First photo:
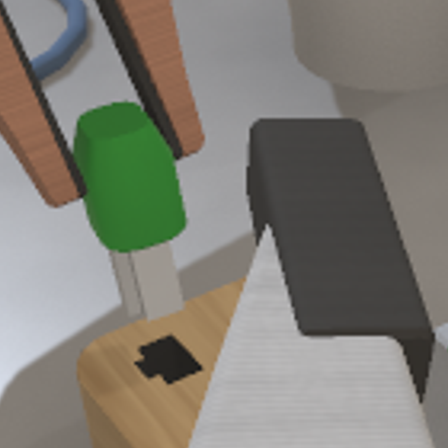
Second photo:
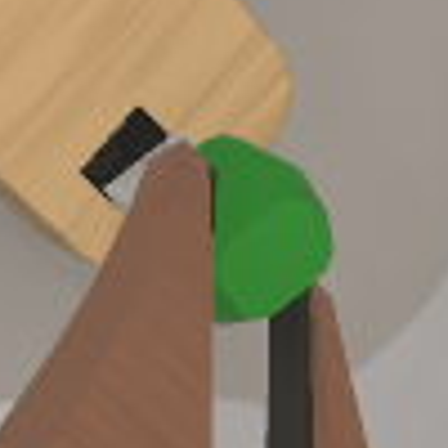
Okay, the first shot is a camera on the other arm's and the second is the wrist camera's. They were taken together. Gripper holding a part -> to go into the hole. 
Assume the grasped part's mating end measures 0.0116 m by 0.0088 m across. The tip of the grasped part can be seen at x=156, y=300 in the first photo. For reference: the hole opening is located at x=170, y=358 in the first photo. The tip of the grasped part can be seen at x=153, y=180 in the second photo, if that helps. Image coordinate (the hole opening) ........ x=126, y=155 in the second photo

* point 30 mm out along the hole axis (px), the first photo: x=148, y=214
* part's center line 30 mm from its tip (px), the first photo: x=118, y=141
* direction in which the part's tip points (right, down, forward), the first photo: [0.13, 0.79, 0.60]
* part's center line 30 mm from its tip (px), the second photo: x=260, y=249
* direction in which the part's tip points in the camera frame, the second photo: [-0.41, -0.29, 0.86]
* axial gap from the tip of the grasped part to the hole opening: 11 mm
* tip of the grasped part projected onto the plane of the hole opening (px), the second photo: x=116, y=167
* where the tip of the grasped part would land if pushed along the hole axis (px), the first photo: x=164, y=352

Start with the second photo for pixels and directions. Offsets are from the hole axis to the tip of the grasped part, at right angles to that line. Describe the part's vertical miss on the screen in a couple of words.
Too far down

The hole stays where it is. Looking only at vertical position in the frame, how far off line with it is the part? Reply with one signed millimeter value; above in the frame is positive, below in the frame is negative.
-2 mm

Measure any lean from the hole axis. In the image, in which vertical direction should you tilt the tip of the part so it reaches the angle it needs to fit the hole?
Down

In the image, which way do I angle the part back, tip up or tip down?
Tip down

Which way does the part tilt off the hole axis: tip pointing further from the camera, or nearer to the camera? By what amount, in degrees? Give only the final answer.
further, 0.9 deg

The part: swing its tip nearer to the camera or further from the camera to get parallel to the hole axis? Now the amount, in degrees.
nearer, 0.9 deg

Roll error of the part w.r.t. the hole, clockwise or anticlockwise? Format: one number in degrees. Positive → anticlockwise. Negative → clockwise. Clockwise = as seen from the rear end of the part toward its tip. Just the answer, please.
-9.5

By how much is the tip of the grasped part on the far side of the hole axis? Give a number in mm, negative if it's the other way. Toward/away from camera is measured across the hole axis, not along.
-1

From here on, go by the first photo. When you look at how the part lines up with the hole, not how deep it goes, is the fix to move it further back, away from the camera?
No
